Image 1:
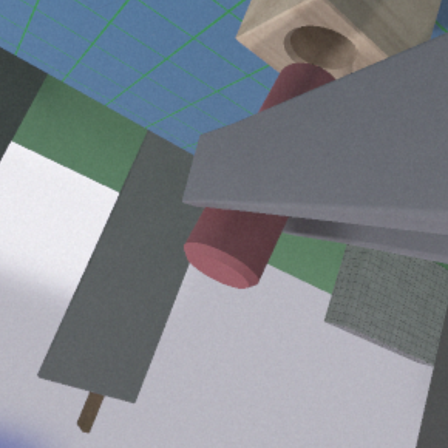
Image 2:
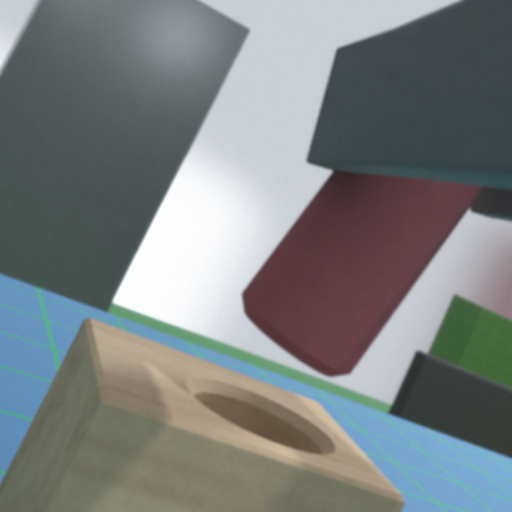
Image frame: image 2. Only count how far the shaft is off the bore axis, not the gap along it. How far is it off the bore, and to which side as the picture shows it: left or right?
1.0 mm to the left
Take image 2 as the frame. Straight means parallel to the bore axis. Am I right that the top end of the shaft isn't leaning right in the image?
No
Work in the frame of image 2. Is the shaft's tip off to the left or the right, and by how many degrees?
The left, 11.4°
